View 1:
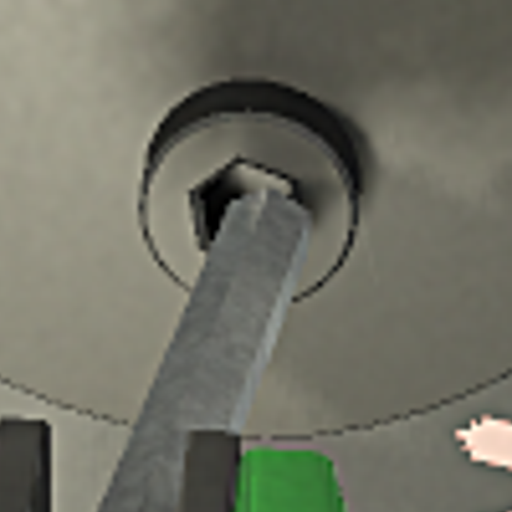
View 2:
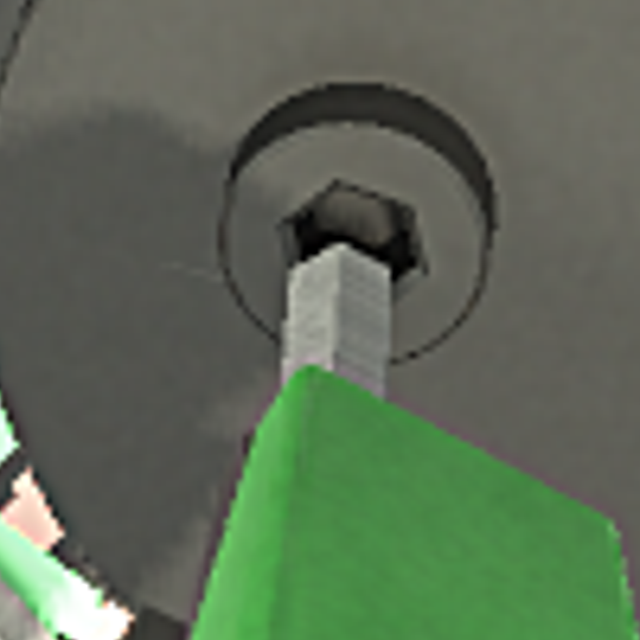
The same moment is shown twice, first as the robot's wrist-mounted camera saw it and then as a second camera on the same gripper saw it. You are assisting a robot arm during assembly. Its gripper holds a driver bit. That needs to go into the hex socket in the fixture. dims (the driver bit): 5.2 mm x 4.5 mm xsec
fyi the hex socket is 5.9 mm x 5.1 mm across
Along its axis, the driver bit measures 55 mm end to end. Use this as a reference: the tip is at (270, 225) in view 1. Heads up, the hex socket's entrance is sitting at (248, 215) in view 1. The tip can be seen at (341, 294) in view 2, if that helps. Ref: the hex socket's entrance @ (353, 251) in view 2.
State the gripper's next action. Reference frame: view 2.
Tilt the driver bit's tail end 3° left and 7° farther from the camera, pivoting on its tip. Turn it 11° counterclockwise, as seen from its tail end. Shift the driver bit 1.3 mm closer to the camera. Then push it straight in.
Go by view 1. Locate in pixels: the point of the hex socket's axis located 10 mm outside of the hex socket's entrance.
(238, 298)
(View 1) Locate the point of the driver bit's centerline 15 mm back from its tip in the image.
(220, 350)
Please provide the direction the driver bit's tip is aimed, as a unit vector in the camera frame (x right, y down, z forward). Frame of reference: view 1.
[0.13, -0.53, 0.84]
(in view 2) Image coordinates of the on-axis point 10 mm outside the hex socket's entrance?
(333, 356)
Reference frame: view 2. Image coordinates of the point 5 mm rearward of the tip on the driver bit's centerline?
(339, 336)
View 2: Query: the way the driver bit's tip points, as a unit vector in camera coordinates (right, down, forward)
[-0.07, -0.46, 0.88]
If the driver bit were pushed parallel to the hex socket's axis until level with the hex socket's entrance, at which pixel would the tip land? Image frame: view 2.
(344, 276)
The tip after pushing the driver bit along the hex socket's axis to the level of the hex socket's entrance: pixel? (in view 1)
(272, 211)
